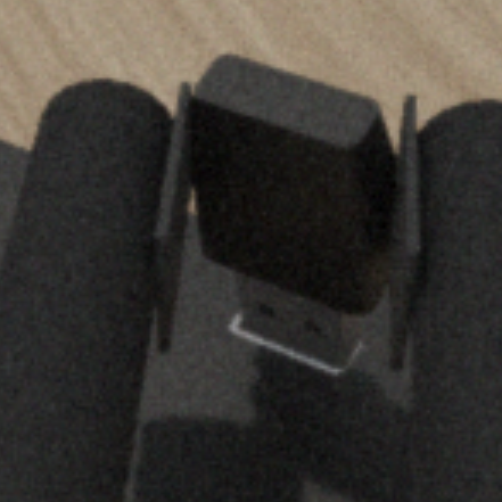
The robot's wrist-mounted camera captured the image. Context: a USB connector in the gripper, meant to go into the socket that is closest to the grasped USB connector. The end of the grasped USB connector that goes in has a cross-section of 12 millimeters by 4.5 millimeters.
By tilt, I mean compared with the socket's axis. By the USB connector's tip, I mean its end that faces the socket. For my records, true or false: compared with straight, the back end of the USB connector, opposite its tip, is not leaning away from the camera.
True
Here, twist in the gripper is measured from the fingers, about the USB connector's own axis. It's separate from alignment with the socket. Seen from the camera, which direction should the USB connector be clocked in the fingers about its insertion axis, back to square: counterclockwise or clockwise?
counterclockwise
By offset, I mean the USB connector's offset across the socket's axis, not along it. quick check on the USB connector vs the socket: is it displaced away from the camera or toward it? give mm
toward the camera, 3.4 mm
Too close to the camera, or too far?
Too close.
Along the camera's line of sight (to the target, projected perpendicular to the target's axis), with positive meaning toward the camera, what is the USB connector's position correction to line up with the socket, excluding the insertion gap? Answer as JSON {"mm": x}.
{"mm": -3.4}
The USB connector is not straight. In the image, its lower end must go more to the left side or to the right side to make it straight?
left
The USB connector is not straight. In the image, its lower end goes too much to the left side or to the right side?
right
